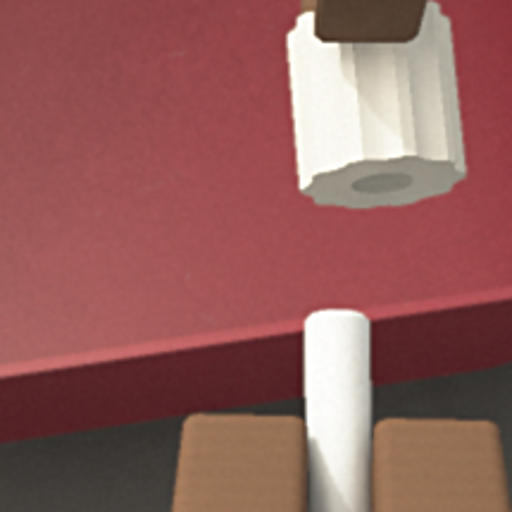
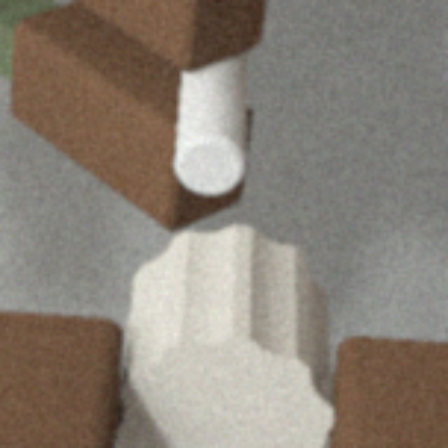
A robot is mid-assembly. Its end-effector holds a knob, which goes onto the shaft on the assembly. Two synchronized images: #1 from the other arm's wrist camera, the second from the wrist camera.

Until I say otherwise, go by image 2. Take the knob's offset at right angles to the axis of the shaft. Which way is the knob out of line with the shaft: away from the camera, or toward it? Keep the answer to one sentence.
It is out of line away from the camera.
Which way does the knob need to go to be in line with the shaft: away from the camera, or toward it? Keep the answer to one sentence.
It needs to go toward the camera.
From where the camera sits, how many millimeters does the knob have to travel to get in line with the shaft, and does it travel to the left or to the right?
2 mm, to the left
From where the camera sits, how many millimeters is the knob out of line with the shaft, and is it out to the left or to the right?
2 mm, to the right
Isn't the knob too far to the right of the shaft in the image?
Yes
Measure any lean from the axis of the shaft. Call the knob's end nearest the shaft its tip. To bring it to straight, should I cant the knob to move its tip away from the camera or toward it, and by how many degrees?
Tip toward the camera, 4°
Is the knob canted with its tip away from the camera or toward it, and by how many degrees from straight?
Tip away from the camera, 4°
